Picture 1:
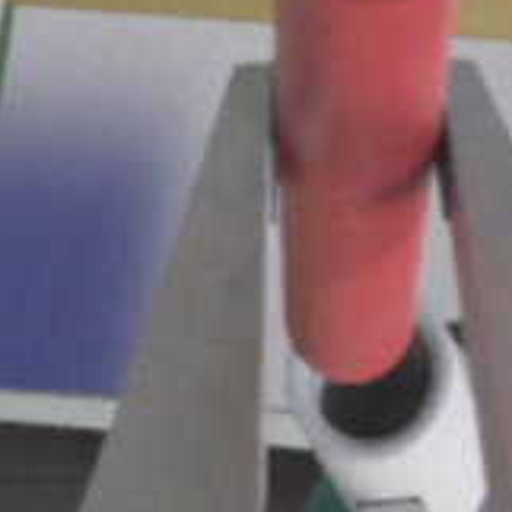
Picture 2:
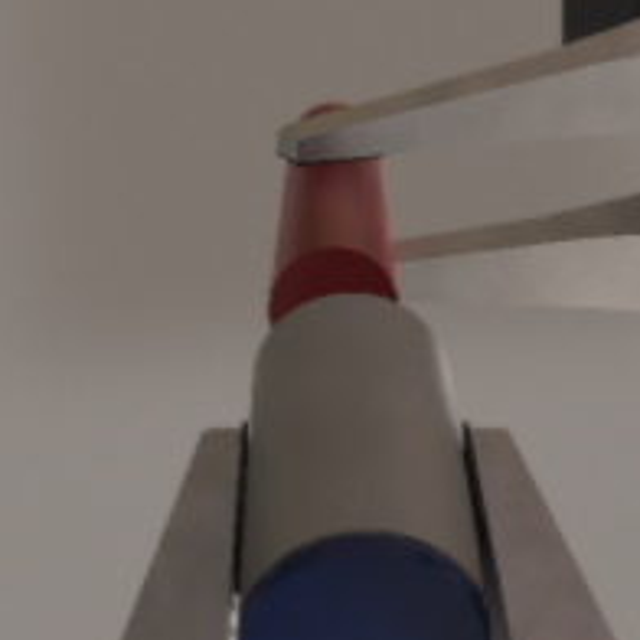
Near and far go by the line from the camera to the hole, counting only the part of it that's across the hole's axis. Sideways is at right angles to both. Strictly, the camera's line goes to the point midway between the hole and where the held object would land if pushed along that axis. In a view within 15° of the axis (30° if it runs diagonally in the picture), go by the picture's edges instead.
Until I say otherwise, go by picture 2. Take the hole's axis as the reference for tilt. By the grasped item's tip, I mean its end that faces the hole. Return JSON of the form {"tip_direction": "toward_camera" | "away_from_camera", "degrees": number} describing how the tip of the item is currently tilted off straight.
{"tip_direction": "toward_camera", "degrees": 11}
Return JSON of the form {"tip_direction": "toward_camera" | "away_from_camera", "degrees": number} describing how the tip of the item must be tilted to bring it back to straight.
{"tip_direction": "away_from_camera", "degrees": 11}
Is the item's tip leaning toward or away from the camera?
It's leaning toward the camera.
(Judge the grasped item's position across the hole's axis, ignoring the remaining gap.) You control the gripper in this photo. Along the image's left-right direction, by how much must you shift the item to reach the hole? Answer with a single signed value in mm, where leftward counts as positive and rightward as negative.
-1.8 mm
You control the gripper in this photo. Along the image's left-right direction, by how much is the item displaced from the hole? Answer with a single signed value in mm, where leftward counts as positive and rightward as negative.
+1.8 mm
